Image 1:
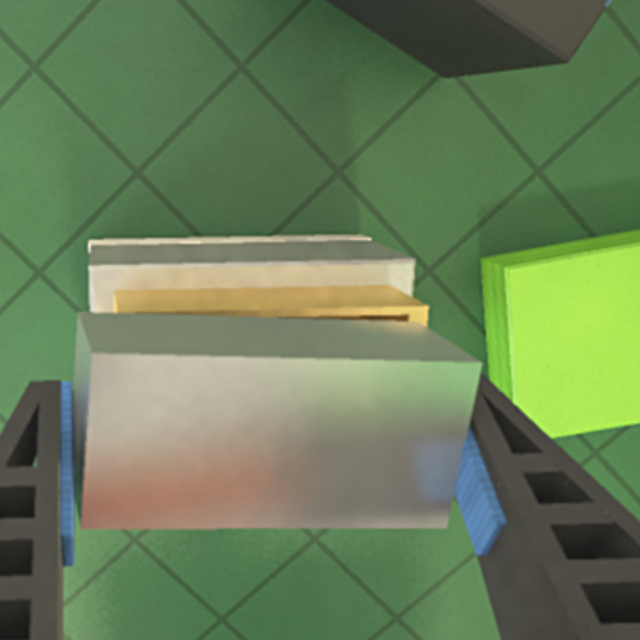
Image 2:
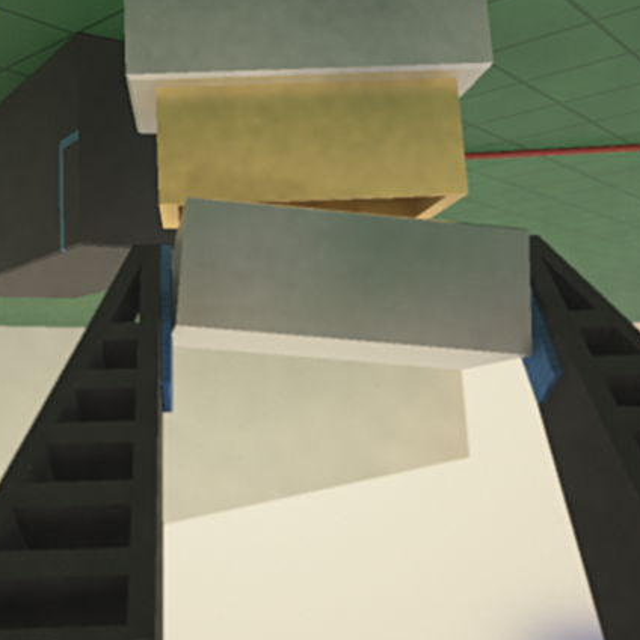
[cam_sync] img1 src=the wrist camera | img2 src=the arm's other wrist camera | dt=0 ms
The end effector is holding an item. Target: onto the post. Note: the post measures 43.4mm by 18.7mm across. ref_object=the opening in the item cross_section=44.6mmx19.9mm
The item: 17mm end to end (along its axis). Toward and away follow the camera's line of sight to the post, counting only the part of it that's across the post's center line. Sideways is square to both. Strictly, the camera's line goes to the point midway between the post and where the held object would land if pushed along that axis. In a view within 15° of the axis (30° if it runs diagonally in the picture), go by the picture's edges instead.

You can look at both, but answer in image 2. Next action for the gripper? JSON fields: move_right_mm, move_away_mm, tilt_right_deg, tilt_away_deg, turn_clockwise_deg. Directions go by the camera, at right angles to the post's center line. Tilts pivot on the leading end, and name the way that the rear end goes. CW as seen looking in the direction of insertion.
{"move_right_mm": -4.8, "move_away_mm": 1.0, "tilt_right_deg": 6, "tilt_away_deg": 6, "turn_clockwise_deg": -5}
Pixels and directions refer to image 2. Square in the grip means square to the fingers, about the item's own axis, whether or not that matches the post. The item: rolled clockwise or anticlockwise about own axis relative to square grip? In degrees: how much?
Clockwise, 4.8°
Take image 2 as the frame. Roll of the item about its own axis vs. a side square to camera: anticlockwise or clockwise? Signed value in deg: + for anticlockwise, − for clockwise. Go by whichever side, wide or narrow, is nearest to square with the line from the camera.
-14.2
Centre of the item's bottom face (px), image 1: [242, 394]
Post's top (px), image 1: [270, 373]
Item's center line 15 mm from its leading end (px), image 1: [274, 437]
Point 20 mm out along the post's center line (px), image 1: [301, 418]
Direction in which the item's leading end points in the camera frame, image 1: [-0.12, -0.34, 0.93]
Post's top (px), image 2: [305, 212]
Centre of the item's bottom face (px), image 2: [338, 232]
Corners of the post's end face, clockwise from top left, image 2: [159, 204], [468, 193], [429, 218], [163, 228]
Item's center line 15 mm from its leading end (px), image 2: [335, 332]
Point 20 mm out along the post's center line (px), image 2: [313, 345]
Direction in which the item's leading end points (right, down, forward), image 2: [0.07, -0.97, 0.25]
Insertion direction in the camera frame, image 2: [-0.04, -0.98, 0.17]
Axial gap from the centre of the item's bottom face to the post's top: 3.6 mm
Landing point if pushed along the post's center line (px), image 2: [337, 208]
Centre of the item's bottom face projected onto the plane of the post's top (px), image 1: [238, 386]
